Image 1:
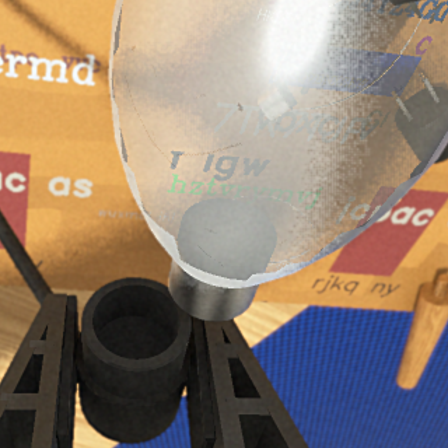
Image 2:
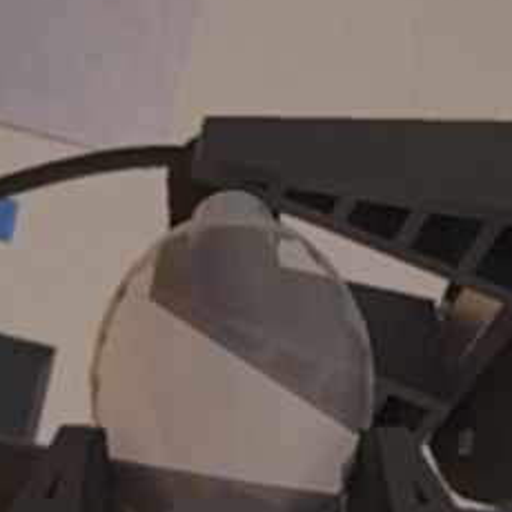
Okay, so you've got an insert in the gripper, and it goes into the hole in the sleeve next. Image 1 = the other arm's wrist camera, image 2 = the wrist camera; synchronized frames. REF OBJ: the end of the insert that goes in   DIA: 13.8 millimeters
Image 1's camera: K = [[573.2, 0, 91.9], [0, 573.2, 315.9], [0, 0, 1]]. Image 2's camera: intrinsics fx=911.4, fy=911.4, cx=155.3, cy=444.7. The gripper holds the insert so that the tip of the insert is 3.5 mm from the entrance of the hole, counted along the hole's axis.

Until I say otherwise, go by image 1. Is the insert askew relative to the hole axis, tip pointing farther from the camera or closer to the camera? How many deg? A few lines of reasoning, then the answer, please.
If it were straight, the insert would be seen about 36° from end-on
It's seen about 42° from end-on
Its tail end leans 42 - 36 = 6° farther from the camera, so its tip points closer to the camera
Final answer: closer, 6 degrees

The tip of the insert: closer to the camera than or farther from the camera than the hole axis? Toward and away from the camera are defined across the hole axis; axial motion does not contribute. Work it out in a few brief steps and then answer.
Image 1: tip at [209, 289], hole at [135, 320]
Image 2: tip at [231, 227], hole at [229, 273]
Let g be the gap along the axis, d the offset away from image 1's camera, and s the offset to the right in image 1
s ≈ 10.8 mm
In image 1 it looks 6.1 mm out along the axis: 0.52 g + 0.85 d - 0.09 s = 6.1
In image 2 it looks -7.5 mm out along the axis: 0.63 g - 0.45 d - 0.63 s = -7.5
Solving: g = 3.4 mm, d = 6.3 mm
Final answer: farther
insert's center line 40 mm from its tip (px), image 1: [287, 45]
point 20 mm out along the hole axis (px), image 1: [142, 243]
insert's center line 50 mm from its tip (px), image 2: [229, 436]
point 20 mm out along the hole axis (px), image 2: [238, 351]
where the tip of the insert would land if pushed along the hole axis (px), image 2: [230, 214]
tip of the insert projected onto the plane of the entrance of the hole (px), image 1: [206, 300]

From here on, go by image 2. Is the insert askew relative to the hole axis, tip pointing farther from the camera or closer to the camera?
farther
